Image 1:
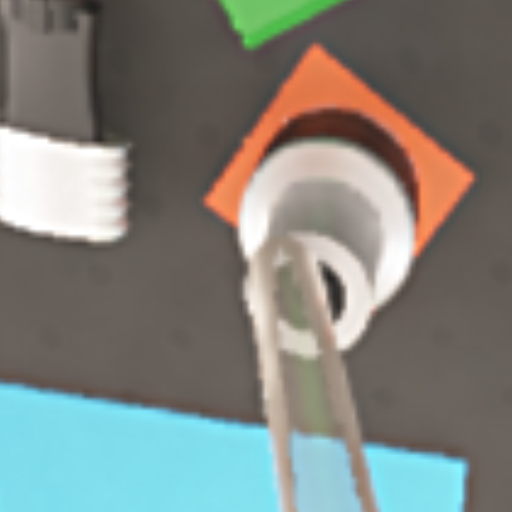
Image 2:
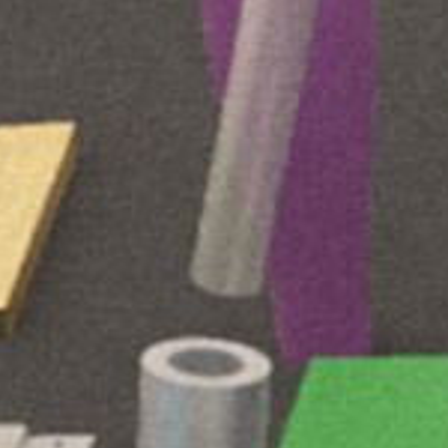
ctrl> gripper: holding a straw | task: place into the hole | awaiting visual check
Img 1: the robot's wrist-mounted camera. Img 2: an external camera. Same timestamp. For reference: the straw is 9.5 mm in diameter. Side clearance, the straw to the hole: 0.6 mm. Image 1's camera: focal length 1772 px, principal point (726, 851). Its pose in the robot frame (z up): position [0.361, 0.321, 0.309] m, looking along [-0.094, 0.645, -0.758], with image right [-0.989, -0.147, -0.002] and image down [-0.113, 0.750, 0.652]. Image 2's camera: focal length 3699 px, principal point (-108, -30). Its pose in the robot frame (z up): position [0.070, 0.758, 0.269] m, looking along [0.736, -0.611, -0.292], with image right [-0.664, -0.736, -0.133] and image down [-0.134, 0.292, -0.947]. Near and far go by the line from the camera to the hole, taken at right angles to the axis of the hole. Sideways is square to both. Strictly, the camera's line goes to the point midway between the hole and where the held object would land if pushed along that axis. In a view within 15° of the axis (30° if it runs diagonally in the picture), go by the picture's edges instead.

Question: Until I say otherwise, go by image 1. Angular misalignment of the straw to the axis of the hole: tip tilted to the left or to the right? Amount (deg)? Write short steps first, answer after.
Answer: Tip at (283, 271)
50 mm back along its center line: (306, 391)
If it were straight, that would be at (240, 395)
The difference has a component of 61.9 px to the right
At about 9.24 px/mm, that's 61.9 / 9.24 = 6.7 mm
Its rear end leans asin(6.7 / 50) = 8° that way, so its tip points to the left
=> 8° left
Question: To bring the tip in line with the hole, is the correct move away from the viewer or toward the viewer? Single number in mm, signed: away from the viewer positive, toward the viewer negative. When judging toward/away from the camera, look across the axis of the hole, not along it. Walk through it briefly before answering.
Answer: Image 1: tip at (283, 271), hole at (308, 295)
Image 2: tip at (225, 280), hole at (206, 362)
Let g be the gap along the axis, d the offset away from image 1's camera, and s the offset to the right in image 1
s ≈ -4.2 mm
In image 1 it looks -1.9 mm out along the axis: 0.3 g + 0.96 d + 0.02 s = -1.9
In image 2 it looks 11.3 mm out along the axis: 0.93 g - 0.19 d - 0.31 s = 11.3
Solving: g = 9.7 mm, d = -4.9 mm
=> 4.9
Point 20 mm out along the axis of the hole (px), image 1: (296, 339)
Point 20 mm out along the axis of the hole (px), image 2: (214, 224)
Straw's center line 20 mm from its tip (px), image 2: (251, 148)
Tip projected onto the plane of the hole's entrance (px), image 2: (221, 347)
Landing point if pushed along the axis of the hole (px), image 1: (290, 252)
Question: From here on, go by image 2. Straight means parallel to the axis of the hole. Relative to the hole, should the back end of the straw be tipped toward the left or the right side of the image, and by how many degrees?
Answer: Toward the left side, 7 degrees
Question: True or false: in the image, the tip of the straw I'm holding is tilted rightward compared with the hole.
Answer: False
